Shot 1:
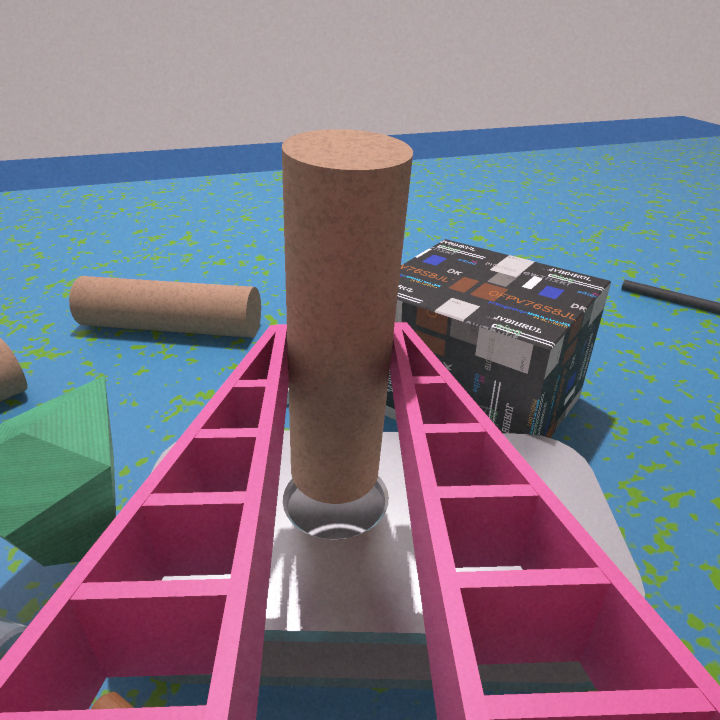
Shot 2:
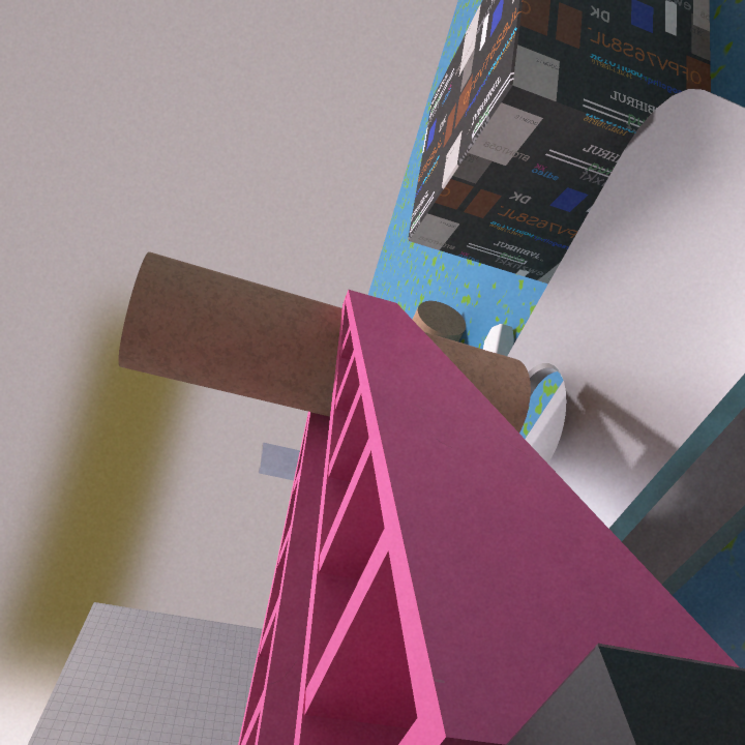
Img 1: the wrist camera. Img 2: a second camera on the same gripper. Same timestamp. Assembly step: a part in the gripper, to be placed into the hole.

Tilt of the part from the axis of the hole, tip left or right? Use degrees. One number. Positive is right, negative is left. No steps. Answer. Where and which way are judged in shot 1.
-3

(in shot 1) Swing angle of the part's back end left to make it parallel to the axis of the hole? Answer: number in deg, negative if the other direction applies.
3

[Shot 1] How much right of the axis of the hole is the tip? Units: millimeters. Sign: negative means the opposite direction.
0

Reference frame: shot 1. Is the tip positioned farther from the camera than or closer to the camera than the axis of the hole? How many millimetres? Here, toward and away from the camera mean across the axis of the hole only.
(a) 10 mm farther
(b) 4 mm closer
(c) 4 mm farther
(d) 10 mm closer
c

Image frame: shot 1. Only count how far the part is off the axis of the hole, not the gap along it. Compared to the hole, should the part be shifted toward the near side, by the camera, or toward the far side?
Toward the near side, 4 mm.

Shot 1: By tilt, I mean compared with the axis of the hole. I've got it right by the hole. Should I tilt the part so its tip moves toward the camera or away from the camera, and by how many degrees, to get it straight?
Tip toward the camera, 4°

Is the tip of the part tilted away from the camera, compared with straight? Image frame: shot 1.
Yes
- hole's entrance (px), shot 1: [335, 496]
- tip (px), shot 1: [334, 469]
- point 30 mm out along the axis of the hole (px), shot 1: [333, 420]
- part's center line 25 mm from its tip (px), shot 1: [337, 407]
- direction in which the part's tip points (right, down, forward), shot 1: [-0.05, 0.79, 0.61]
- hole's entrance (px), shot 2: [531, 421]
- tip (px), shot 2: [501, 406]
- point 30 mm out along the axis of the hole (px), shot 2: [426, 395]
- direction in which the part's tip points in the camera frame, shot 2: [0.93, 0.24, 0.28]
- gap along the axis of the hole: 8 mm
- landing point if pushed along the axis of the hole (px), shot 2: [527, 412]
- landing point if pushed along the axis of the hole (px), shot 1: [335, 487]

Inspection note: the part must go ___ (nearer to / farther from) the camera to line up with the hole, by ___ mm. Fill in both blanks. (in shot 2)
Nearer to, 3 mm
